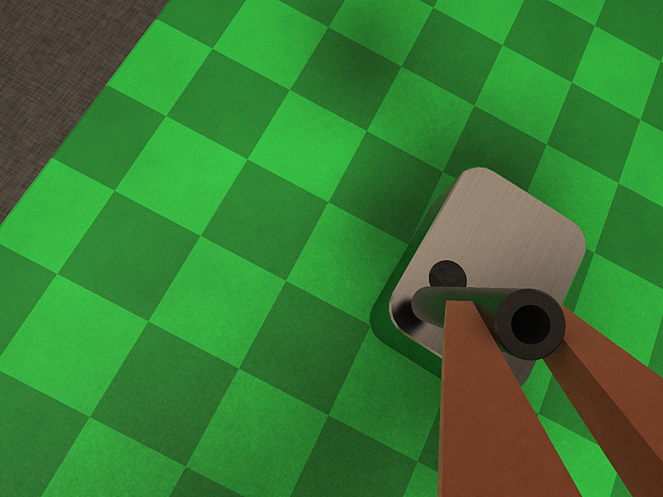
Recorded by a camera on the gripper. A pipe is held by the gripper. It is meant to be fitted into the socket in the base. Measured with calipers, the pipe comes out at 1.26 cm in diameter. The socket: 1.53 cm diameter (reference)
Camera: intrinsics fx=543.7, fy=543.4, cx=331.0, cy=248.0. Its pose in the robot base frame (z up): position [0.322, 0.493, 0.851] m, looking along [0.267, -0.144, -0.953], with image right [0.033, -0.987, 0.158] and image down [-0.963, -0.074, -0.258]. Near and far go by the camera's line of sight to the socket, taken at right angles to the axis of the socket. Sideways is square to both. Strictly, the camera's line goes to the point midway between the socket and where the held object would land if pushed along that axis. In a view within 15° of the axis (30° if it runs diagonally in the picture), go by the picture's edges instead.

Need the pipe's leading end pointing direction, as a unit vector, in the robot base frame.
[0.20, -0.14, -0.97]

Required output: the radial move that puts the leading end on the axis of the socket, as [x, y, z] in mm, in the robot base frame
[11.9, -11.3, 0.0]

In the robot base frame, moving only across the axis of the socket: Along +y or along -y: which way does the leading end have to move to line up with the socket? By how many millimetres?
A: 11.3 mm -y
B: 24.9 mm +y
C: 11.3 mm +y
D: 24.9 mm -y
A

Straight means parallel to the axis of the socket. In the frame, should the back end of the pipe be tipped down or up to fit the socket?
up

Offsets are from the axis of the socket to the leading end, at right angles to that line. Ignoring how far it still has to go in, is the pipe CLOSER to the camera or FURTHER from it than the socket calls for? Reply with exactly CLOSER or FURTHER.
CLOSER

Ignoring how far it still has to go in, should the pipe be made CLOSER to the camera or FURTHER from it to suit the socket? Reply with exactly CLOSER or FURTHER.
FURTHER

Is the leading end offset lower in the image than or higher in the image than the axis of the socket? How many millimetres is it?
4.7 mm lower

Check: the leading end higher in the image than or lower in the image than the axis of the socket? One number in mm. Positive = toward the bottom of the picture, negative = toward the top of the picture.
4.7

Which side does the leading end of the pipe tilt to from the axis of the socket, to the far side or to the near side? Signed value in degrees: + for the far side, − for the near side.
13
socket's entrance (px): (447, 279)
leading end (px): (429, 304)
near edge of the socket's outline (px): (431, 288)
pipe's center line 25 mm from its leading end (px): (444, 307)
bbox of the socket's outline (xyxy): [428, 260, 466, 299]
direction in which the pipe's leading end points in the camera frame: [0.00, 0.07, 1.00]
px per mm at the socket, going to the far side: 2.4
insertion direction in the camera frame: [-0.16, 0.26, 0.95]
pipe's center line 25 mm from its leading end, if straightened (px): (455, 291)
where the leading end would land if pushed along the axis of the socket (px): (419, 308)
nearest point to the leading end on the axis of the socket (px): (458, 273)
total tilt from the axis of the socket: 14 deg
